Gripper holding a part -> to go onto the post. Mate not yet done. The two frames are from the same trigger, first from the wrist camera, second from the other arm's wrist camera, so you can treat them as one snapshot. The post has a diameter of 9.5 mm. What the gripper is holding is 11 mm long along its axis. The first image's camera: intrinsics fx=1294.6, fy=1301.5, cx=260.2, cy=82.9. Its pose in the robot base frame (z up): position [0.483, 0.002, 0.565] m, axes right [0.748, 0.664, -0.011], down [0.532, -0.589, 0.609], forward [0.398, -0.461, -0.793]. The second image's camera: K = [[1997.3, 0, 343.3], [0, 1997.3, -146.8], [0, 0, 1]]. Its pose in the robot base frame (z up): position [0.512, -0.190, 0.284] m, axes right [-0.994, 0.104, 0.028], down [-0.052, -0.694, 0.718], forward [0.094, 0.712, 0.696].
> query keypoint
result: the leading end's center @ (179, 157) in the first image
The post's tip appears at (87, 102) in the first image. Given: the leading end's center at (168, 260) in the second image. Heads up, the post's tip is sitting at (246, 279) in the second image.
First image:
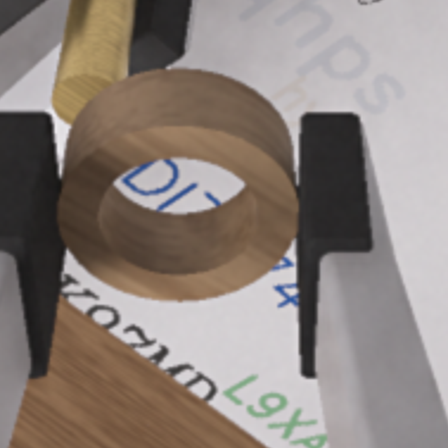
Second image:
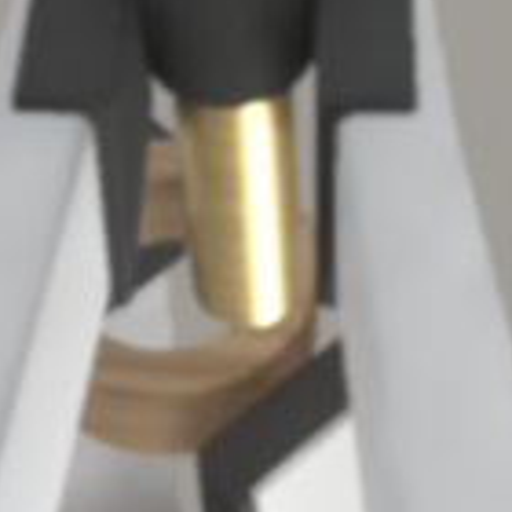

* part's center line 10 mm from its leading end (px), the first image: (179, 213)
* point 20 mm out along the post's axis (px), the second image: (255, 400)
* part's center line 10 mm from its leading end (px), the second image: (173, 317)
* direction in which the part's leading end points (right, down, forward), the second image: [0.01, -0.70, -0.72]
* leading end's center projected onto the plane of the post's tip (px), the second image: (159, 188)
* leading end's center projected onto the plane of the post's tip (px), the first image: (183, 99)
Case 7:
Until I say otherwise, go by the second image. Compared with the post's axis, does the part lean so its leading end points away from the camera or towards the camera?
towards
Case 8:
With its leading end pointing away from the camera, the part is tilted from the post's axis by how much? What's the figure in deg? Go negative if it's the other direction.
-2
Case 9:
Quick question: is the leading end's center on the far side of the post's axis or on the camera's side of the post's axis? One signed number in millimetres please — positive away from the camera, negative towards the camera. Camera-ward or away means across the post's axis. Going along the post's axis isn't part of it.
10.6
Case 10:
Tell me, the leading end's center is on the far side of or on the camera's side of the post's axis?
far side
